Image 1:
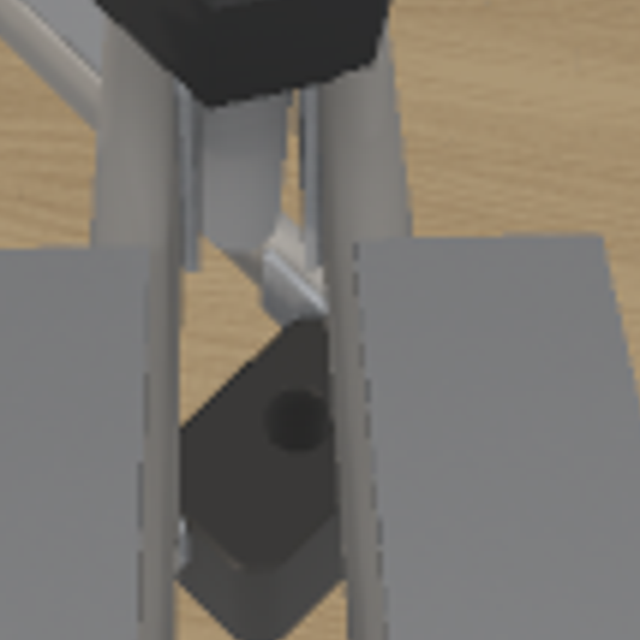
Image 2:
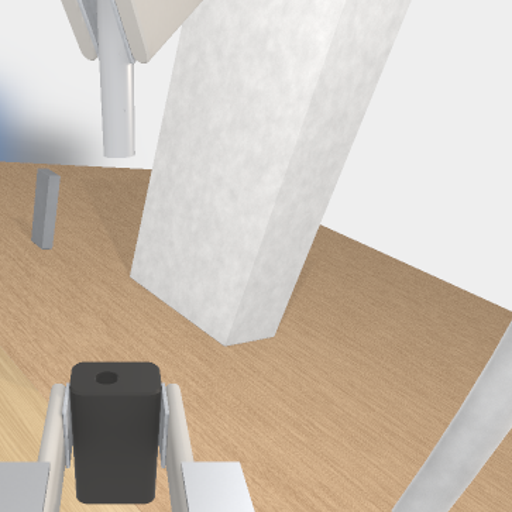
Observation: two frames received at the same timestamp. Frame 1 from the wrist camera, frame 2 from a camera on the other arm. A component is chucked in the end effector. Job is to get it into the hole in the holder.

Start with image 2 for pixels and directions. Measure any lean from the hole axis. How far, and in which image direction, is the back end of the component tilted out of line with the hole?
2° to the left
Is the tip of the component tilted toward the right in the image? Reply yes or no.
yes
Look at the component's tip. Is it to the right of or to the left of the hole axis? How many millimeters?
Right, 3.8 mm
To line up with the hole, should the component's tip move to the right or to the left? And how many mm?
Left, 3.8 mm
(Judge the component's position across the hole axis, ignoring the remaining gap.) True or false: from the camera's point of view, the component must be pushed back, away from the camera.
True
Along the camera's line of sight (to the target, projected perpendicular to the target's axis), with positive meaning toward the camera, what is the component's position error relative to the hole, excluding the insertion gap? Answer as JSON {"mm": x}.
{"mm": 4.8}
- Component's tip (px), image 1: [237, 213]
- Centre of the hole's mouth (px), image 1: [298, 419]
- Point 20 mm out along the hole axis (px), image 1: [299, 369]
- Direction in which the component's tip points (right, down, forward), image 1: [-0.03, 0.43, 0.90]
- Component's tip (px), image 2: [119, 155]
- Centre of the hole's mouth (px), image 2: [106, 377]
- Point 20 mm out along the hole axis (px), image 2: [105, 320]
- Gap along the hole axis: 66.0 mm
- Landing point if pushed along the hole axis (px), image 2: [118, 385]
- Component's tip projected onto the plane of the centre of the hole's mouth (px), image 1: [245, 413]
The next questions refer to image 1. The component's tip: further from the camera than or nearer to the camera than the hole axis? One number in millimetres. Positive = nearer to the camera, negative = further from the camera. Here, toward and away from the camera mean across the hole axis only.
-0.7
